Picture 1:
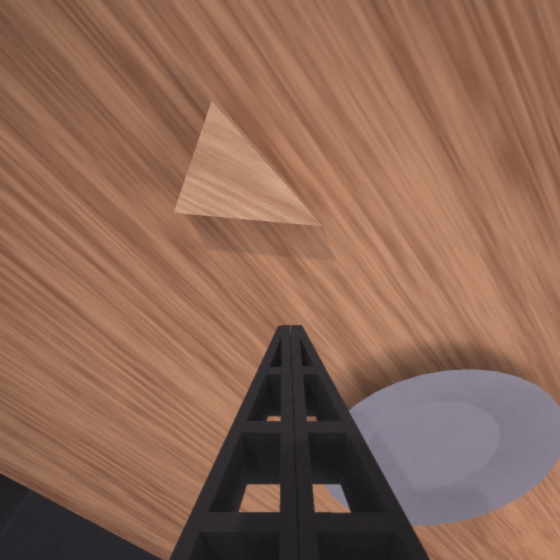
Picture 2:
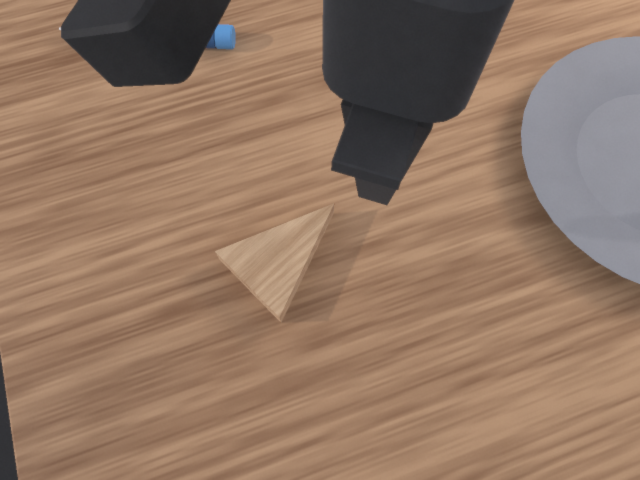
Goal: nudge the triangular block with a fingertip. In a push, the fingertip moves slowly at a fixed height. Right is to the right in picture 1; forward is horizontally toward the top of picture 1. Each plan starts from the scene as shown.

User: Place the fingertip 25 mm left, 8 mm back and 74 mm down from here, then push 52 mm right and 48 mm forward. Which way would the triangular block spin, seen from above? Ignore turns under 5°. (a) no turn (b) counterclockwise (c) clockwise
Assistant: b

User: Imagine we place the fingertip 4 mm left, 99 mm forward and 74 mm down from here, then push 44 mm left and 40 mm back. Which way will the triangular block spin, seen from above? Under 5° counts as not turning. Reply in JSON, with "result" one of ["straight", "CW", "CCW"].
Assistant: {"result": "CCW"}

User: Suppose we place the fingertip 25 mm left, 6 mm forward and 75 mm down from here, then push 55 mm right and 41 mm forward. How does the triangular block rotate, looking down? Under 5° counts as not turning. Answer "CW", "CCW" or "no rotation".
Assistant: CCW

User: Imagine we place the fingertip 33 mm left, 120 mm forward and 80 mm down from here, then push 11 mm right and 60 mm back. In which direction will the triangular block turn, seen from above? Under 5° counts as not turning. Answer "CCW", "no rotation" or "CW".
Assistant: CCW

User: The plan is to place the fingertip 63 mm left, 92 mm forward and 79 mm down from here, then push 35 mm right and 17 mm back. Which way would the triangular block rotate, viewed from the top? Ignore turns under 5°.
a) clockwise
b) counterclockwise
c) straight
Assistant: a

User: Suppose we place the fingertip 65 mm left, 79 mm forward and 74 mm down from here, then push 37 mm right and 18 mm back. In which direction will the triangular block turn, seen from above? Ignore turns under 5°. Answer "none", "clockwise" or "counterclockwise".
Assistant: clockwise

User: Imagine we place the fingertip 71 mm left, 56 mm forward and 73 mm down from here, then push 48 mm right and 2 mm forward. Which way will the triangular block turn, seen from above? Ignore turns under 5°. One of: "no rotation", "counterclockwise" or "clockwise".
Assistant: clockwise

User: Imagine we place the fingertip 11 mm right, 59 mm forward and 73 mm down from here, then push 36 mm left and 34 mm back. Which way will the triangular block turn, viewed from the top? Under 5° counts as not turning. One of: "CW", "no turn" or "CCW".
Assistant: CW

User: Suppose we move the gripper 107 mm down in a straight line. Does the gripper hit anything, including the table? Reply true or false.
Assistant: true
